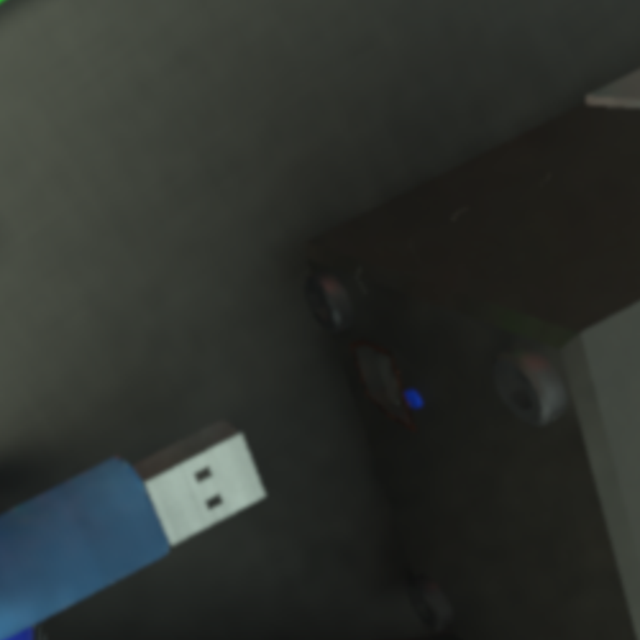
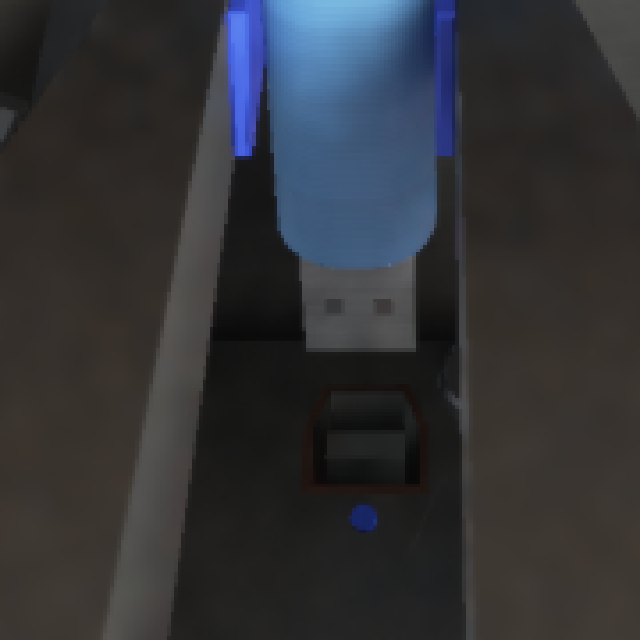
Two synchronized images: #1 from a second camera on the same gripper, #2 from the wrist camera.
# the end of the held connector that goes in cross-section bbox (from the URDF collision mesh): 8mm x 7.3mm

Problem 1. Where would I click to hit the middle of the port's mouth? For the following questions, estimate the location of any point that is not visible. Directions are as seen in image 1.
(380, 380)
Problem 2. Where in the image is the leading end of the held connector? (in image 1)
(240, 452)
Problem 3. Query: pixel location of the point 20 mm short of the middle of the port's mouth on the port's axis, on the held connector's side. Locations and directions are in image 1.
(223, 462)
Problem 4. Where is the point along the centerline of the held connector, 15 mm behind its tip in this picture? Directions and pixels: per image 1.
(119, 515)
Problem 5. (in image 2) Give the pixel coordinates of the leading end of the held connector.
(362, 308)
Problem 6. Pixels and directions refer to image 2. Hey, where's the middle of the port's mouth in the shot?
(366, 438)
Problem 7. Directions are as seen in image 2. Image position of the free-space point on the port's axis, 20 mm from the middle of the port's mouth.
(360, 291)
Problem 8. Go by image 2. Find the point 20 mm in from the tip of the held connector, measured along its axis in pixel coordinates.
(354, 137)
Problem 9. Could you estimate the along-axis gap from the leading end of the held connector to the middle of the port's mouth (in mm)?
18
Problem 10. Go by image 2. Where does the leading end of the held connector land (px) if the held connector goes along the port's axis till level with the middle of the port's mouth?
(367, 438)
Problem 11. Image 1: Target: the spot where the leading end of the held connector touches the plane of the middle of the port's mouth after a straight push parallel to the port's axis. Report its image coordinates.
(380, 380)
